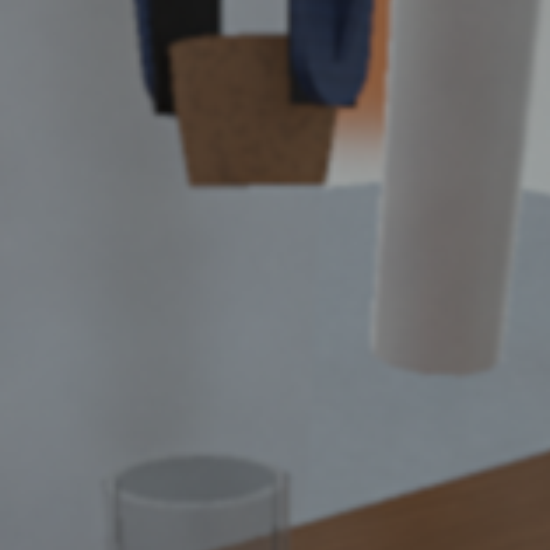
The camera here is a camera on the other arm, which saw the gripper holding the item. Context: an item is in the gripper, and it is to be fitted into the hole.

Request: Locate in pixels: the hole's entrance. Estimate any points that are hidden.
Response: (195, 477)

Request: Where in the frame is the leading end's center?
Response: (257, 186)

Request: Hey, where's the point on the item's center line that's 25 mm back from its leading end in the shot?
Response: (256, 60)

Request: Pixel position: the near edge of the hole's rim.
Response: (193, 502)

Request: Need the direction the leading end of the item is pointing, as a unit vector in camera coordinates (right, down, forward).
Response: [0.02, 0.98, 0.18]

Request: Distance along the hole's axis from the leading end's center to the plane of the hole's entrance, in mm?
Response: 59.1 mm

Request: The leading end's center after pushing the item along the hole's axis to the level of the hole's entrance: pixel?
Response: (261, 461)

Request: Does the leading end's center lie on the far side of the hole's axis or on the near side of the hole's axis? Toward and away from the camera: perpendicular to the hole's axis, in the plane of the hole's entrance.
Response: Far side

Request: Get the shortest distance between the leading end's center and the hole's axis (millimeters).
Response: 18.0 mm
